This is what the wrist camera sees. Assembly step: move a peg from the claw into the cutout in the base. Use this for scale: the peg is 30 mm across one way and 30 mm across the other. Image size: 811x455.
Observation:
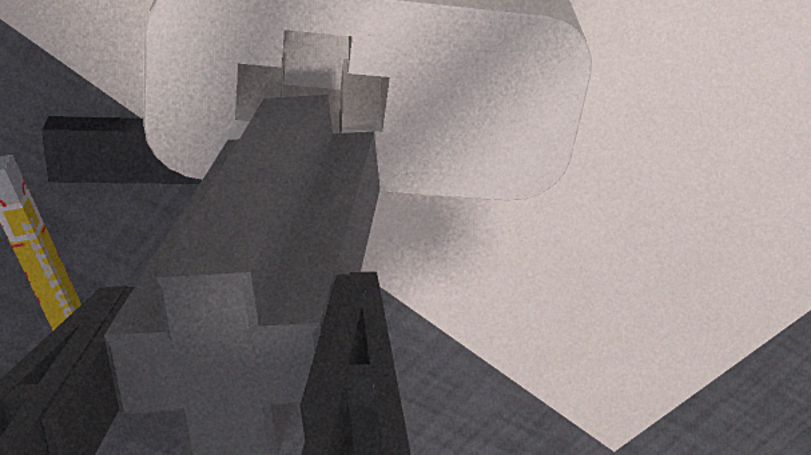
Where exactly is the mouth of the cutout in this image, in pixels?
[312, 98]
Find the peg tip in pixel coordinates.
[305, 162]
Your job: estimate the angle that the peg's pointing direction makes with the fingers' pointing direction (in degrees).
0 degrees
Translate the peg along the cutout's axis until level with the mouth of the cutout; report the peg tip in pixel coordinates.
[306, 150]
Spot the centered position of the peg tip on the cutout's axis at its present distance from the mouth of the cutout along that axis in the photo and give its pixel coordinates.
[311, 110]
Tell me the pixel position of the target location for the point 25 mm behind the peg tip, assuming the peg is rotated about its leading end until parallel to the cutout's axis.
[300, 236]
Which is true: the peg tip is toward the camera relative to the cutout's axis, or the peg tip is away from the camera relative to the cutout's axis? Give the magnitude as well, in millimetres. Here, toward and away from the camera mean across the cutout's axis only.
away, 13 mm
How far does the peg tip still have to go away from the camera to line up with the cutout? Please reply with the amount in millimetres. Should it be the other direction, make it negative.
-13
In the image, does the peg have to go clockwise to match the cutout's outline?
Yes.
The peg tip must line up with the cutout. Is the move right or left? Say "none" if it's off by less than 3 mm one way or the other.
none
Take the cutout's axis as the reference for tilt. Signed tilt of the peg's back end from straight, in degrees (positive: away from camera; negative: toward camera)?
-10°
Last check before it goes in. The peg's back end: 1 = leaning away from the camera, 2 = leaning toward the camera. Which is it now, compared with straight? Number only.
2
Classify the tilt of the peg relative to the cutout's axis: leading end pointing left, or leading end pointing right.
right
